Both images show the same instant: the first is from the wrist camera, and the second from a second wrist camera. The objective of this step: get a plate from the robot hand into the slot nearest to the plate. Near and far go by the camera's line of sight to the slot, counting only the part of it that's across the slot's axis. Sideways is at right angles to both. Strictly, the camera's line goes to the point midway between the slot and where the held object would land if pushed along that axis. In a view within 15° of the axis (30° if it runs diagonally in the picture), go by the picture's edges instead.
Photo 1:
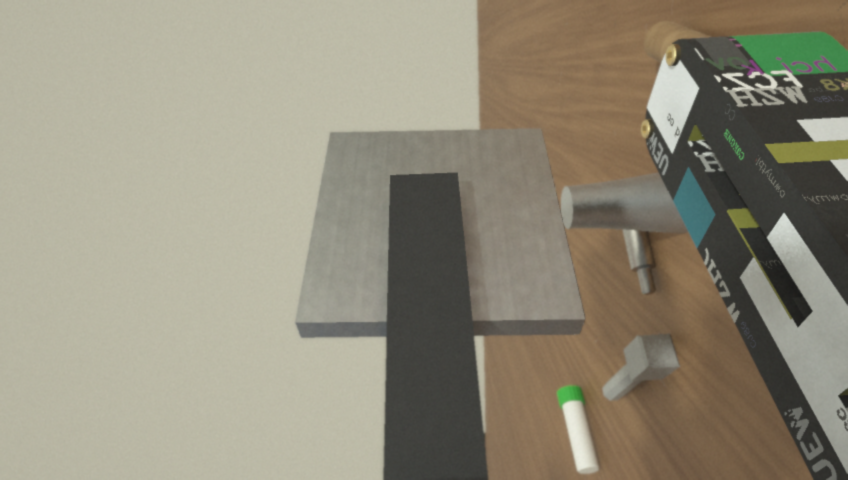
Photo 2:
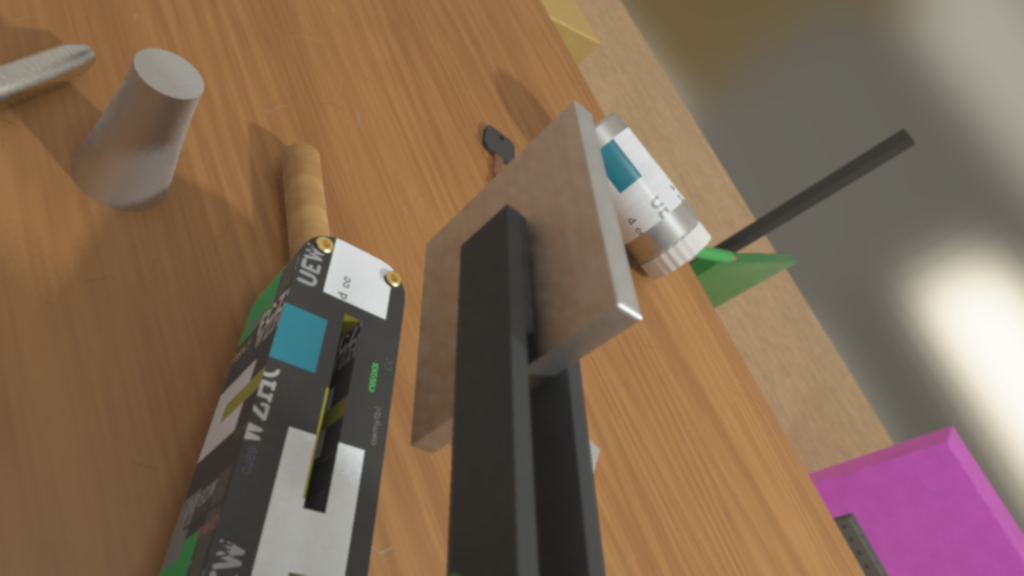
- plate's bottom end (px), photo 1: (558,217)
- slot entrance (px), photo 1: (739,211)
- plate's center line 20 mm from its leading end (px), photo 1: (458,218)
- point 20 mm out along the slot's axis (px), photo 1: (641,217)
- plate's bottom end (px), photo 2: (428,335)
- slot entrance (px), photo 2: (336,403)
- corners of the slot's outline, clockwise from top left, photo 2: (344,313), (362,321), (325,513), (302,508)
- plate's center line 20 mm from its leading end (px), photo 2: (490,284)
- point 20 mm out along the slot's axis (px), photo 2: (380,368)
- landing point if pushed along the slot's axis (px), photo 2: (340,403)
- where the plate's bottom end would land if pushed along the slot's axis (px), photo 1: (741,206)

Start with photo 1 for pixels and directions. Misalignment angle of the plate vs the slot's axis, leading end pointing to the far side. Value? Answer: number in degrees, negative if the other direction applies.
-2

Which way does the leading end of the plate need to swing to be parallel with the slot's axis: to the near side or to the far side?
far side

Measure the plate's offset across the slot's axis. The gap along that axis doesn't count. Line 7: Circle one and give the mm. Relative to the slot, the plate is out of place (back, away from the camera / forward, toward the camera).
Forward, toward the camera, 1 mm

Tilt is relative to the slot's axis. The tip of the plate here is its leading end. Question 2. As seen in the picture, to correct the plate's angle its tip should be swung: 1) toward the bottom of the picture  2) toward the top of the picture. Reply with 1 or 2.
2

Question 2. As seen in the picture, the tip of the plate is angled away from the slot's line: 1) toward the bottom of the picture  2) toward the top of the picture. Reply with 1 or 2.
1

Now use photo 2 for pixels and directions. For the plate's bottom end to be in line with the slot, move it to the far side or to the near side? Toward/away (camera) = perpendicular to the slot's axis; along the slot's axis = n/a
near side

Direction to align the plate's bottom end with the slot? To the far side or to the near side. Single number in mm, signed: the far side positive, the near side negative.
-1

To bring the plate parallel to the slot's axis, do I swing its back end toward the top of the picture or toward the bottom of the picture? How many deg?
1° down

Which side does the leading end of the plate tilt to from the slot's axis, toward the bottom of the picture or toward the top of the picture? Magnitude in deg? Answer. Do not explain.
1° down
